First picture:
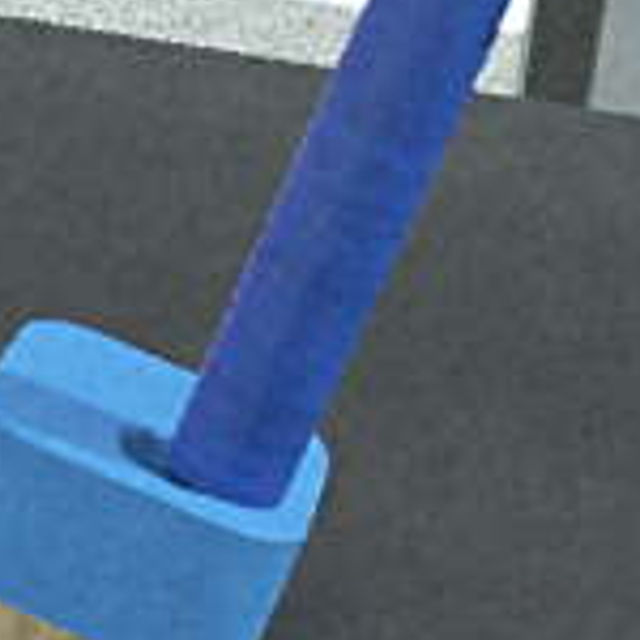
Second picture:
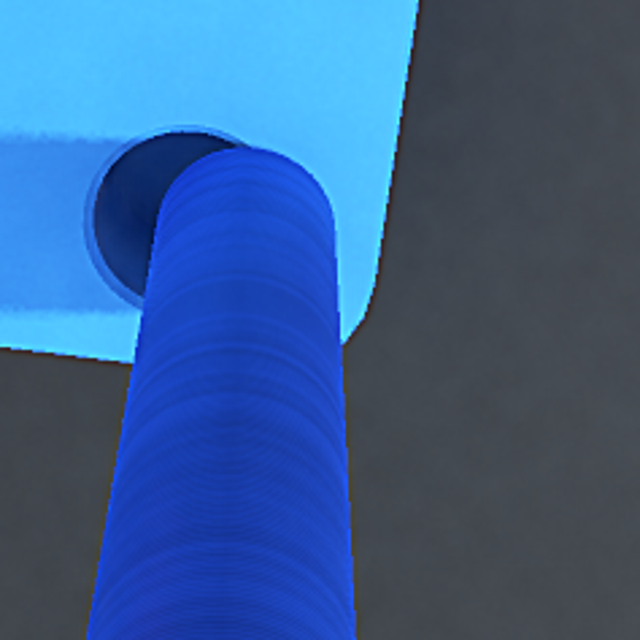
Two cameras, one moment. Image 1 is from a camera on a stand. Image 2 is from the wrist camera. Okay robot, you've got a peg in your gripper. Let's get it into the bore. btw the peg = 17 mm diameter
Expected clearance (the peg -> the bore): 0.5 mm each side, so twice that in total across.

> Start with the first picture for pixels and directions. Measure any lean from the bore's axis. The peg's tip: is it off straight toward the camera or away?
Away, by 2°.
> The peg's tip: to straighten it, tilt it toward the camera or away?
Toward, by 2°.
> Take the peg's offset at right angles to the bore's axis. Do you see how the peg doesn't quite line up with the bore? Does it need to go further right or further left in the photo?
It needs to go further left.
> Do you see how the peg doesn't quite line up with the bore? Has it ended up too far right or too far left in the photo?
It's ended up too far right.
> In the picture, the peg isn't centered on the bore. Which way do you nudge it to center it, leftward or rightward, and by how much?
Leftward, 5.7 mm
